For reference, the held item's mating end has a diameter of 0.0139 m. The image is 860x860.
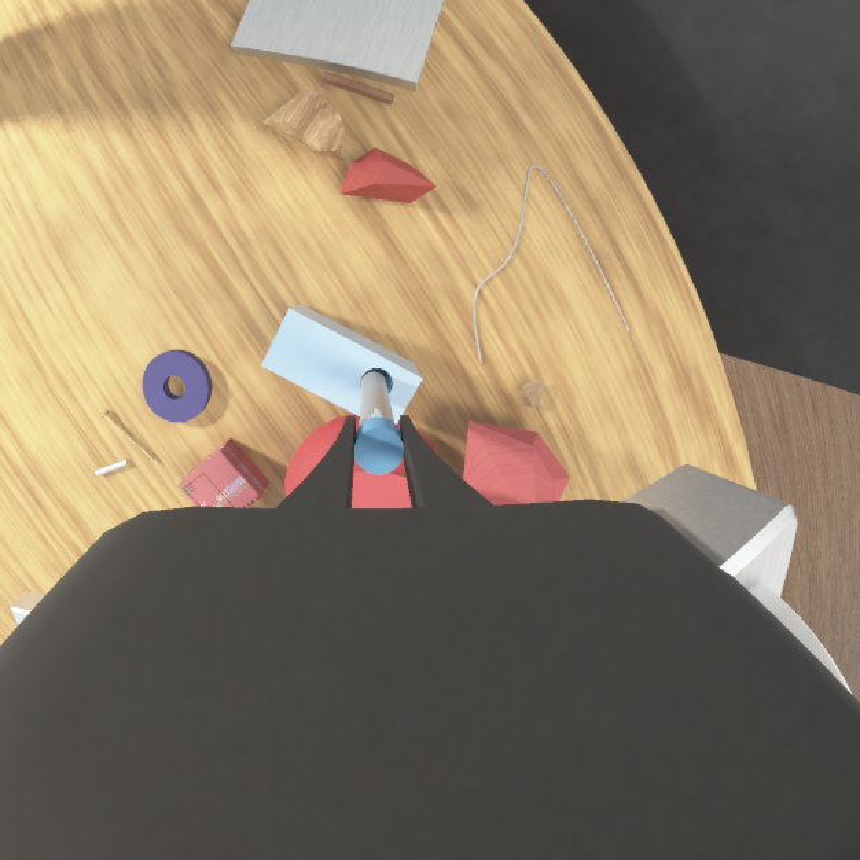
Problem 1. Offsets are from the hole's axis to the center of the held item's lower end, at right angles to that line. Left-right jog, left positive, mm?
-1.7 mm

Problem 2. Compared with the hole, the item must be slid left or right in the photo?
Right

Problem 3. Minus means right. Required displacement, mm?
-1.7 mm
